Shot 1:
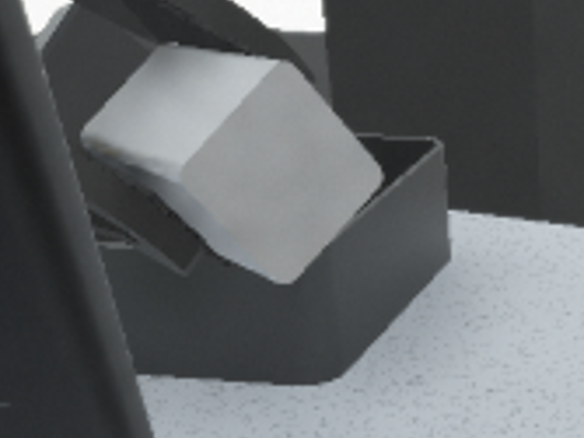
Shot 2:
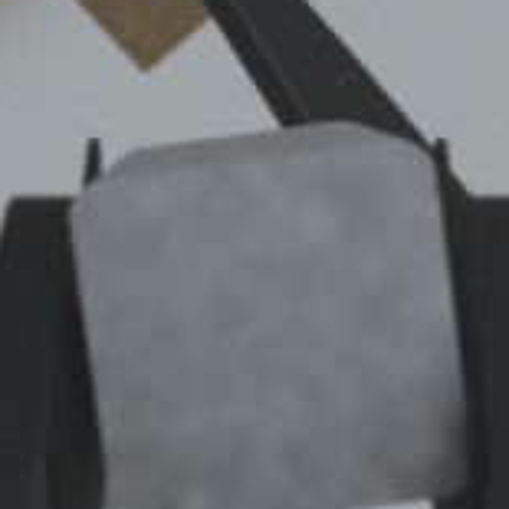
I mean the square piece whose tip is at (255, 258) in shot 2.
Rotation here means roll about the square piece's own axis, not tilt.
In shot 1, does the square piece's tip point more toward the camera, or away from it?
Toward
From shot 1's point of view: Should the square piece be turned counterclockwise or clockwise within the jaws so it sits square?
Counterclockwise
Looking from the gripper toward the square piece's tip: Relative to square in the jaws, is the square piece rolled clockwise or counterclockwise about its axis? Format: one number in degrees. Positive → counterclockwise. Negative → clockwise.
8
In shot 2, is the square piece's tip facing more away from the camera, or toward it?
Away
